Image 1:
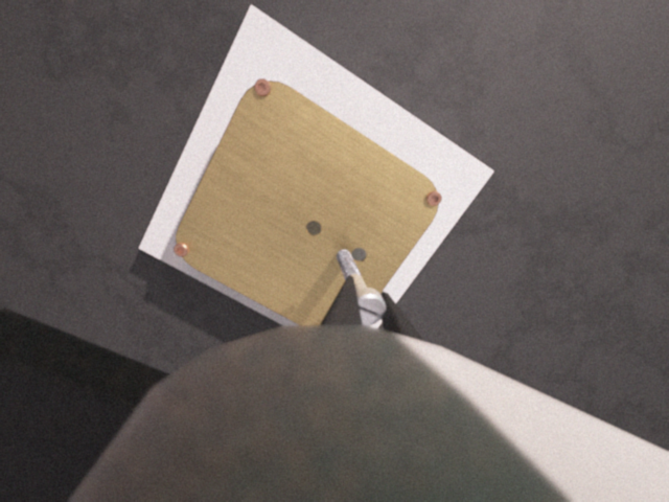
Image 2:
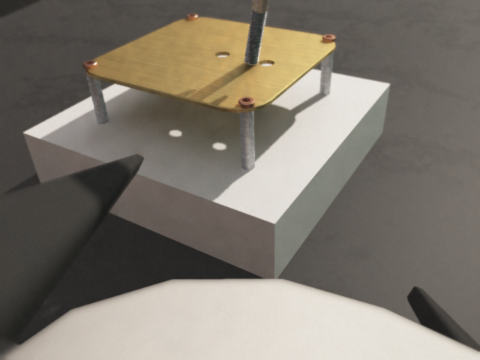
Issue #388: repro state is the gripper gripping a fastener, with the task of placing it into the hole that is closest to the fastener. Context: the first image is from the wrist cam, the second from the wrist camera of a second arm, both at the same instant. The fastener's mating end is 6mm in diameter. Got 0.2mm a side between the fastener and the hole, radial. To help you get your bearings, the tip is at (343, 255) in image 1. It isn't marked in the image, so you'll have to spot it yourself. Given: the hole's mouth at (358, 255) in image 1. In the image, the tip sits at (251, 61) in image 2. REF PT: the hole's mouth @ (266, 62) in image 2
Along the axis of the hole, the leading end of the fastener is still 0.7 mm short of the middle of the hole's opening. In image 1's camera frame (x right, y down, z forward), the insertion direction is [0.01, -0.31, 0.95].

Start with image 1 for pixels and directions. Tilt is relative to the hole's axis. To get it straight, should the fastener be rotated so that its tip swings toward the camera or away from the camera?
Away from the camera

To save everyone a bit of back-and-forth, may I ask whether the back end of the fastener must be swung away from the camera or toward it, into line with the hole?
Toward

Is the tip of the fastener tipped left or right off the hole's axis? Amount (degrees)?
9° left

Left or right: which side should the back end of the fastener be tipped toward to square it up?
Left
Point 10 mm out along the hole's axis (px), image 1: (360, 263)
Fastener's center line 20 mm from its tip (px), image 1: (353, 278)
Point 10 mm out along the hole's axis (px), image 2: (266, 38)
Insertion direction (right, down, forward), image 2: [0.04, 0.81, 0.58]
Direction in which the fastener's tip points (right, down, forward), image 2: [-0.14, 0.75, 0.65]
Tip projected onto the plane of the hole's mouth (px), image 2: (251, 63)
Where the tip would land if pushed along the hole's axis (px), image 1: (343, 255)
